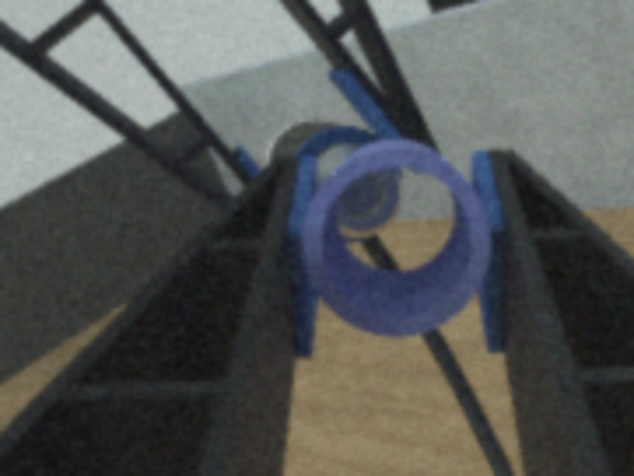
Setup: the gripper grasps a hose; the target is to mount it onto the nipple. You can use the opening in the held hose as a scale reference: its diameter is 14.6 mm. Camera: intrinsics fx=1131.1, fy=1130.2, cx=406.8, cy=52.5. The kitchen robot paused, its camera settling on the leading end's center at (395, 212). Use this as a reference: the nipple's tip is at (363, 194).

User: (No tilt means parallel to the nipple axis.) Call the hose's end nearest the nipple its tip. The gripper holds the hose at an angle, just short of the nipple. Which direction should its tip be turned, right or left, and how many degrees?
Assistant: Left, 9 degrees

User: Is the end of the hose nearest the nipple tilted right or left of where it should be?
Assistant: right
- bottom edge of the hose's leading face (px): (395, 286)
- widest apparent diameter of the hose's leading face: 147 px
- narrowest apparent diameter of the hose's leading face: 145 px
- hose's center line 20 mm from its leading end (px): (396, 229)
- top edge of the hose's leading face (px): (395, 139)

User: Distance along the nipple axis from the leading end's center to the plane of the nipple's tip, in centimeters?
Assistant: Can't tell exactly from nearly end-on: roughly 2.00 to 3.80 cm. A look from the side would help.
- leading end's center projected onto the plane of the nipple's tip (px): (363, 194)
